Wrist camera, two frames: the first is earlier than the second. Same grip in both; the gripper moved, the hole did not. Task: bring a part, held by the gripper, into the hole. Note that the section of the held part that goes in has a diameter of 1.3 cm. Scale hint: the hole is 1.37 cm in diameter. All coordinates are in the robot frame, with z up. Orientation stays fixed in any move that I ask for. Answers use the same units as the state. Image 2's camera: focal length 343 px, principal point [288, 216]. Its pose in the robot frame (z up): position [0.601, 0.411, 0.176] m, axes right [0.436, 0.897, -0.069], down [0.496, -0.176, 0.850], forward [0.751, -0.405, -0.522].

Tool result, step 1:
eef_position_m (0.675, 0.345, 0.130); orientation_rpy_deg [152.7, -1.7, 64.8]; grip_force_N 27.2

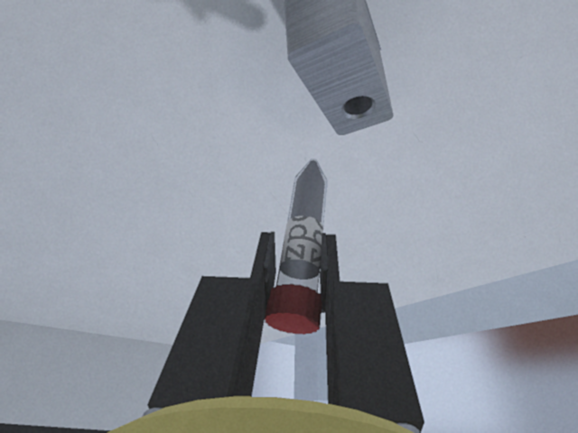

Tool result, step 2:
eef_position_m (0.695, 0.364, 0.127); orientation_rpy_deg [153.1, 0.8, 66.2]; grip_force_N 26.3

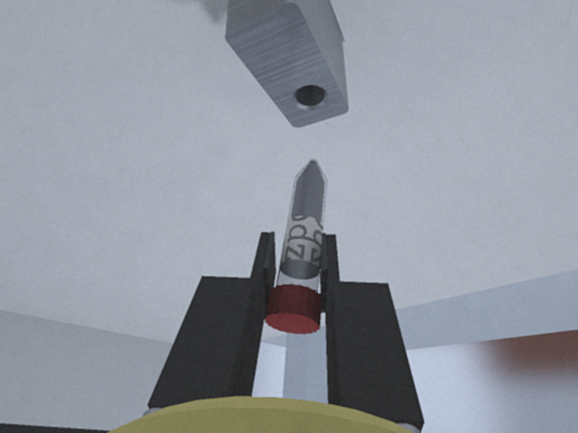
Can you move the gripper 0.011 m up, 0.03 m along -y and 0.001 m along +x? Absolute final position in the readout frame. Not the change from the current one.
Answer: (0.696, 0.334, 0.138)

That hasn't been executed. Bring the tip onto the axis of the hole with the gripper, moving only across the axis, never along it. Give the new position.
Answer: (0.696, 0.363, 0.127)
